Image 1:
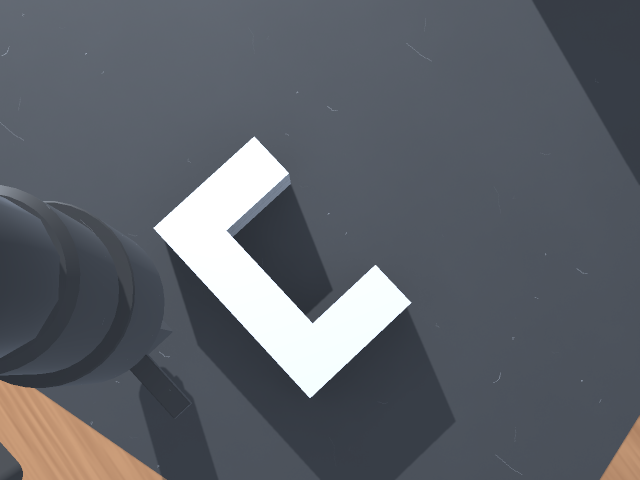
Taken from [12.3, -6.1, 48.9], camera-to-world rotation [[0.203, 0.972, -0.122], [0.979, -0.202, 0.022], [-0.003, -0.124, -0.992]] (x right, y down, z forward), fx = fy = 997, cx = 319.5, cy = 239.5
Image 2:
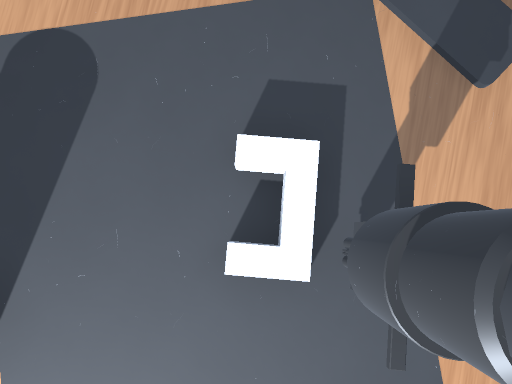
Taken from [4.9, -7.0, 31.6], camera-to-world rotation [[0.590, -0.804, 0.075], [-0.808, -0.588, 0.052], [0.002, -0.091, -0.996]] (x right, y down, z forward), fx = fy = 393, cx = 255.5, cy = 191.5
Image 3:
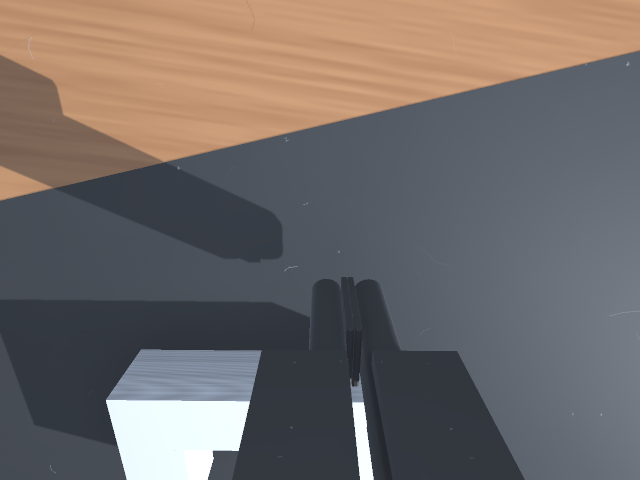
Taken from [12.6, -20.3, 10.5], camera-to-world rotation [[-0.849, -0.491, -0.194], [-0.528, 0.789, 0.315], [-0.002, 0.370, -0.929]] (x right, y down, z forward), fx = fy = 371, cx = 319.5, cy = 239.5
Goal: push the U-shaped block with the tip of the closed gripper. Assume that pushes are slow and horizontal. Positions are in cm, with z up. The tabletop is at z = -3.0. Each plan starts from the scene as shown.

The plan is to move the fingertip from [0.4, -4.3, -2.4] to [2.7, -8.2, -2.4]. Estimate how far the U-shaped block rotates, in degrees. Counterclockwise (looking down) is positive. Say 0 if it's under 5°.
18

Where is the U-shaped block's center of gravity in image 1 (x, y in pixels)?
[273, 277]

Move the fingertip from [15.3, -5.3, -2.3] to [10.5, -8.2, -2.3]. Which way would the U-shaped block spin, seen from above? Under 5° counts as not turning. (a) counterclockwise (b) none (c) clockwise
c

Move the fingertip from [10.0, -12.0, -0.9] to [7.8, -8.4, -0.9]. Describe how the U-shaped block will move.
It slides along with almost no turn.

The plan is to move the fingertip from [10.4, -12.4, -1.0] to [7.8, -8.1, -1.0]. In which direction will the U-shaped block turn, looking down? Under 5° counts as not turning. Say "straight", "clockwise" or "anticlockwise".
straight

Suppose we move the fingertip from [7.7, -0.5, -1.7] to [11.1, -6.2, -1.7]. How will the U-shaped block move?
It slides, and turns clockwise by about 35° (seen from above).

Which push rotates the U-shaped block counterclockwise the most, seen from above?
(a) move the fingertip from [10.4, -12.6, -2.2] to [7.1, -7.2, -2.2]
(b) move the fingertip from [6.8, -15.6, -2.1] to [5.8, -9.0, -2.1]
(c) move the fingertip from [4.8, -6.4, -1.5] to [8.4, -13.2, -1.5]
(c)

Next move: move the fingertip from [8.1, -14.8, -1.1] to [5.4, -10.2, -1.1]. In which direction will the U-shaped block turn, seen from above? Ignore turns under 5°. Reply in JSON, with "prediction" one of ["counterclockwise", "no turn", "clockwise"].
{"prediction": "clockwise"}
